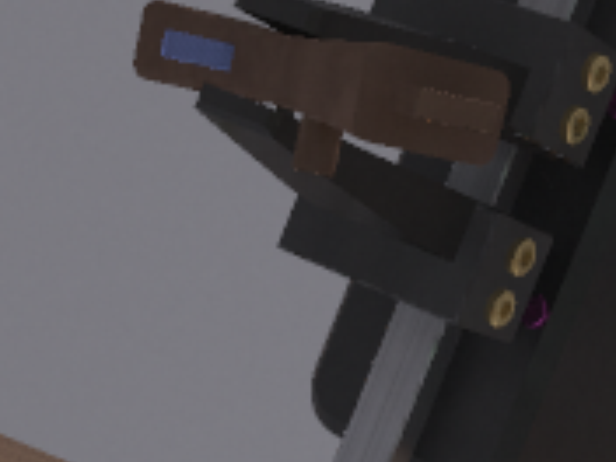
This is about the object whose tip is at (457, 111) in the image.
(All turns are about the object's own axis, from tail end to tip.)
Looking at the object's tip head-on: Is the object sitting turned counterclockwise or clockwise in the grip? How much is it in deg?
Counterclockwise, 10 degrees

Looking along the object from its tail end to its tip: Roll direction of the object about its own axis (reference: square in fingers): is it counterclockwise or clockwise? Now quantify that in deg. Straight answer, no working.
Clockwise, 10 degrees
